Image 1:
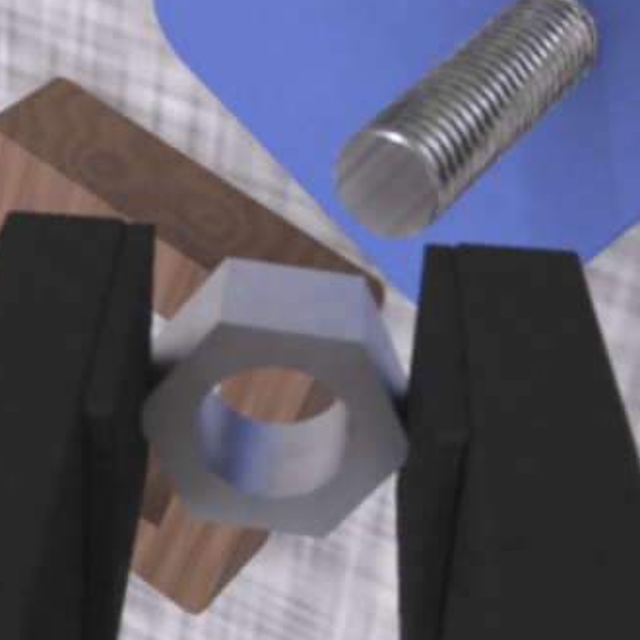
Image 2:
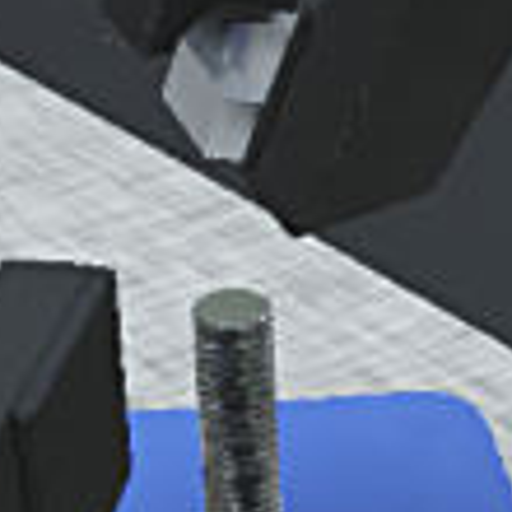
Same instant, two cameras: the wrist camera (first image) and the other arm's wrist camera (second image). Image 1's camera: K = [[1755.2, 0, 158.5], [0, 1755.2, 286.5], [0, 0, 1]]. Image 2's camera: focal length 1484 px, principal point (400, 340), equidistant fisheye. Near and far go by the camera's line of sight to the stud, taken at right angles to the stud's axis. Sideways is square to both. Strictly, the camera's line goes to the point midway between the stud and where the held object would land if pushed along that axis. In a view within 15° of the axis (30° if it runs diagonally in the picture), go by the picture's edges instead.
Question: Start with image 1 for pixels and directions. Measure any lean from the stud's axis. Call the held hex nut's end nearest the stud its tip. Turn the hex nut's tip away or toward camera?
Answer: toward
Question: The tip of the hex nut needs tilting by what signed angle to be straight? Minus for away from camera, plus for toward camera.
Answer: +18°
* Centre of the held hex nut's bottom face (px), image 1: (278, 363)
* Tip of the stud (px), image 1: (383, 186)
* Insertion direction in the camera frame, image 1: [0.54, -0.44, 0.71]
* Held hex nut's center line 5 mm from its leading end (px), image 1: (275, 403)
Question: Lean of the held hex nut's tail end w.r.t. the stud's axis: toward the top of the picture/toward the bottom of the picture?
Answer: Down
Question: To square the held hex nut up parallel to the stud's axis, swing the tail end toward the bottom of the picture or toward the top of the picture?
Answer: Up
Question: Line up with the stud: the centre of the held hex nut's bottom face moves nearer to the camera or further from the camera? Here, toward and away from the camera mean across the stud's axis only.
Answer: Further
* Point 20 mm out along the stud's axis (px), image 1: (260, 297)
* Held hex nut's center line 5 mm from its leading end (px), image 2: (257, 79)
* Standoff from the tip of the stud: 25.7 mm
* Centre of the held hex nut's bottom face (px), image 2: (244, 113)
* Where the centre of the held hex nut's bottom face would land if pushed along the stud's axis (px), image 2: (252, 322)
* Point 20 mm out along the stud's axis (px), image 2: (224, 148)
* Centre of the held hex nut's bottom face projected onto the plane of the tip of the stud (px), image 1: (436, 210)
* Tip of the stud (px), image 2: (231, 305)
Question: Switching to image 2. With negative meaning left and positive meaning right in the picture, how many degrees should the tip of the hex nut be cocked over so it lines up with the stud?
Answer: 17°
